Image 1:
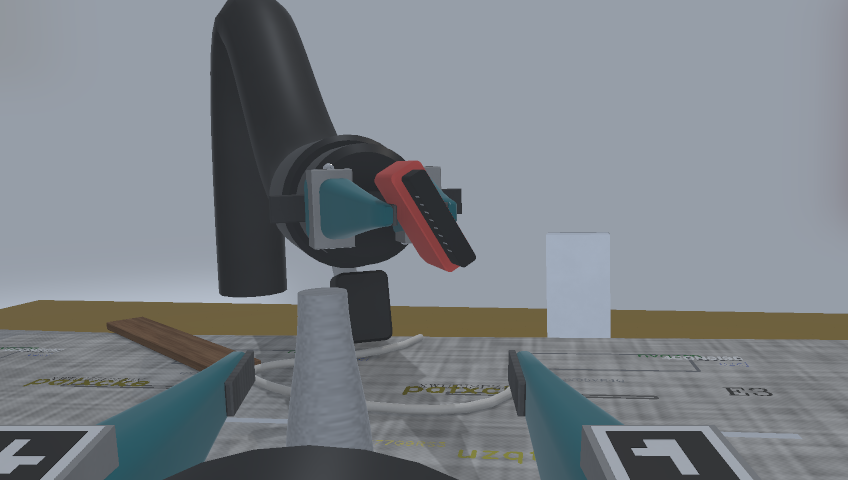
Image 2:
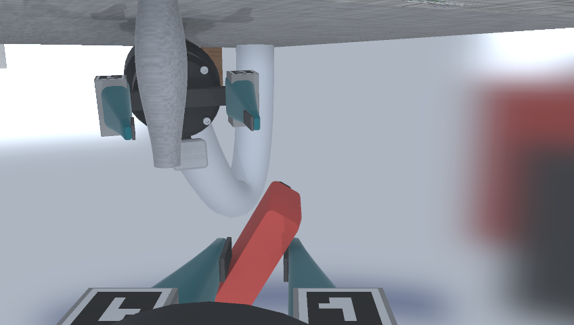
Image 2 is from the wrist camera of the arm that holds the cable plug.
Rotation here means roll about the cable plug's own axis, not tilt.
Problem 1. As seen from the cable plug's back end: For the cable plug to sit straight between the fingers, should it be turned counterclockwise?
yes

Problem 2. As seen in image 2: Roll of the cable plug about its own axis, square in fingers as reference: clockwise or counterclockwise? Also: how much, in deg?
clockwise, 30 degrees

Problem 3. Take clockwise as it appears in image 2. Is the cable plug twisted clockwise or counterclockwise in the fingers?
clockwise

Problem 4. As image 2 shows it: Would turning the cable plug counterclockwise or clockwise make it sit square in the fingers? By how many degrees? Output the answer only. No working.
counterclockwise, 30 degrees
